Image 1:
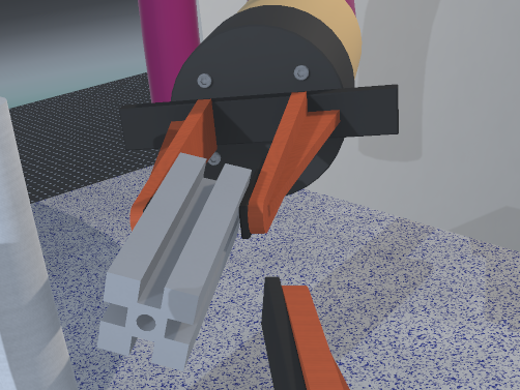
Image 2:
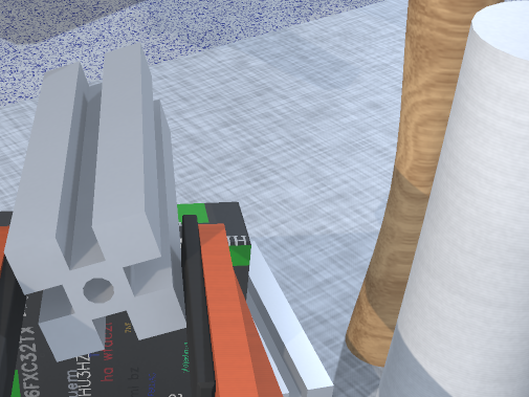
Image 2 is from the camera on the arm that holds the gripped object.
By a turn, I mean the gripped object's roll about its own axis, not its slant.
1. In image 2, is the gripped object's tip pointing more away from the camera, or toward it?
Away

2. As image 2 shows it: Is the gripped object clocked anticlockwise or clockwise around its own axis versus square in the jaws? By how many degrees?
Anticlockwise, 17.7 degrees

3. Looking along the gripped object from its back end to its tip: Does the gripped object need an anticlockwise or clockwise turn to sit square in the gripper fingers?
Clockwise

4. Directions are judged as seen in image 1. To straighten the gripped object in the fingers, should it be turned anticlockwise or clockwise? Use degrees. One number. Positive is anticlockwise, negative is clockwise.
17.7
